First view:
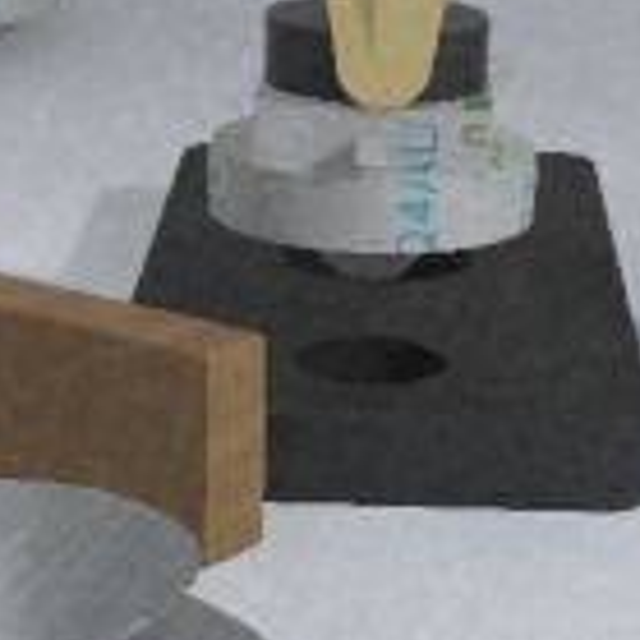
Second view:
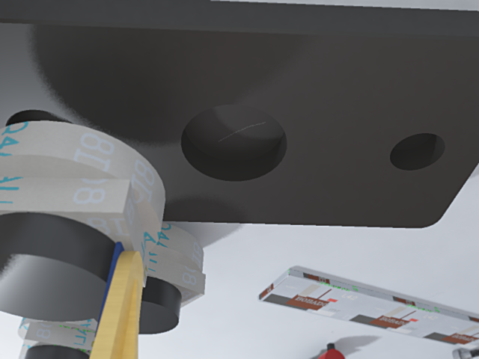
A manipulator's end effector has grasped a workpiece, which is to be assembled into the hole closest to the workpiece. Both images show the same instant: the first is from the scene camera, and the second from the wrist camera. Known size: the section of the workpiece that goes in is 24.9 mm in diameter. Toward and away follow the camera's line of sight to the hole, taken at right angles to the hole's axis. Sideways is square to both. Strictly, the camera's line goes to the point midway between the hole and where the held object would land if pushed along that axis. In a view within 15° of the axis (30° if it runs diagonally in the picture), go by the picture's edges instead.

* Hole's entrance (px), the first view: x=370, y=359
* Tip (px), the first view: x=369, y=271
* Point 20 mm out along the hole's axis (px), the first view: x=372, y=250
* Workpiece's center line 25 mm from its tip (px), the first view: x=373, y=136
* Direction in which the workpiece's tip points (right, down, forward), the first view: [-0.03, 0.96, 0.29]
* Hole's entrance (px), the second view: x=47, y=140
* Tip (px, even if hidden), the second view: x=83, y=163
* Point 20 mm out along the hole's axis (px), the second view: x=28, y=182
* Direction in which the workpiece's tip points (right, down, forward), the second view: [0.00, -0.76, 0.66]
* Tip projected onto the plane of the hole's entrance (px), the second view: x=91, y=140
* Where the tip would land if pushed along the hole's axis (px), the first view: x=367, y=332

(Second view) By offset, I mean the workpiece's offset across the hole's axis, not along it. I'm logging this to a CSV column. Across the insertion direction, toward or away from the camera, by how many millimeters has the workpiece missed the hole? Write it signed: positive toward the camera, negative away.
8.5

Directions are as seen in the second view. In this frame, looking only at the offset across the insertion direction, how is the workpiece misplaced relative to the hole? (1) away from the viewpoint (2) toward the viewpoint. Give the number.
2

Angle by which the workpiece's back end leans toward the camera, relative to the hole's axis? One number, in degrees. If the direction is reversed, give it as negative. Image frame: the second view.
0

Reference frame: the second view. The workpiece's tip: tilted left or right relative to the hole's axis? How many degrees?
Left, 1 degree

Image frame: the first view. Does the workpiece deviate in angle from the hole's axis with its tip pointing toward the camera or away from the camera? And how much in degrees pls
Toward, 1 degree
